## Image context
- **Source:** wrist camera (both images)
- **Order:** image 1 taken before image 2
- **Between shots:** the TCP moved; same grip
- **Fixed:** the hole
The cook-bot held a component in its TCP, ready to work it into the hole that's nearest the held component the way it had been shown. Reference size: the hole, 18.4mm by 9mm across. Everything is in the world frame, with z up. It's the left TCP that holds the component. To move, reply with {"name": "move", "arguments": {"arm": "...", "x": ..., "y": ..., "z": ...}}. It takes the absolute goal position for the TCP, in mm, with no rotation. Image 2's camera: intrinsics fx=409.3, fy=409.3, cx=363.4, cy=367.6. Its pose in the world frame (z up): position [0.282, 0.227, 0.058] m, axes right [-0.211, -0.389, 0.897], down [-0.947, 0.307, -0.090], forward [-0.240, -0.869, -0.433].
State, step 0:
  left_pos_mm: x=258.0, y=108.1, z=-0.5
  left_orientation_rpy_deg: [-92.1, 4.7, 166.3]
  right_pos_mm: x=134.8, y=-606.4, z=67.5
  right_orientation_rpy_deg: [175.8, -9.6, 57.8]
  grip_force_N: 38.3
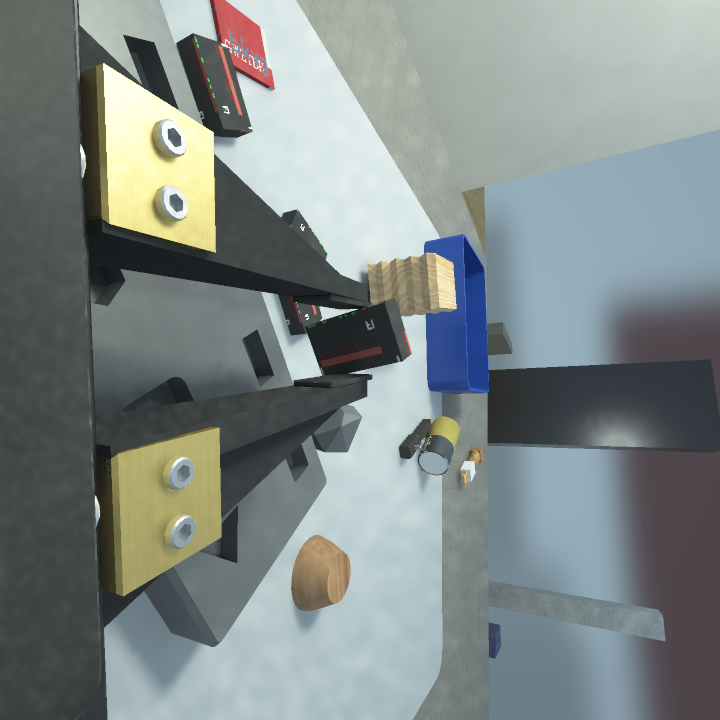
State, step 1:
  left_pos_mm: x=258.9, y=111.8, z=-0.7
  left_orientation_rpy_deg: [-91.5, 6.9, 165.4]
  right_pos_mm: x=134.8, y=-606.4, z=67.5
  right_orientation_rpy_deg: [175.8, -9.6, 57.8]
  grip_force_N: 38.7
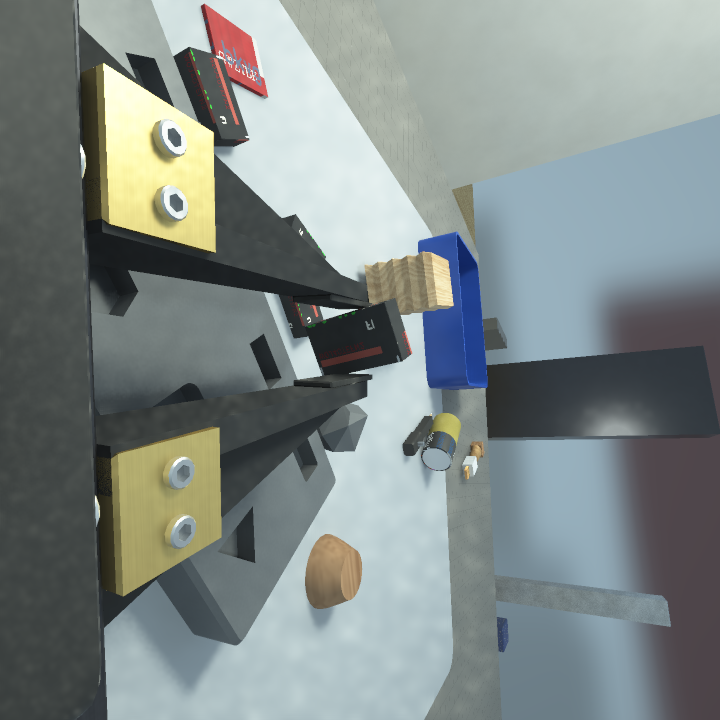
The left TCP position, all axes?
x=258.9, y=111.8, z=-0.7
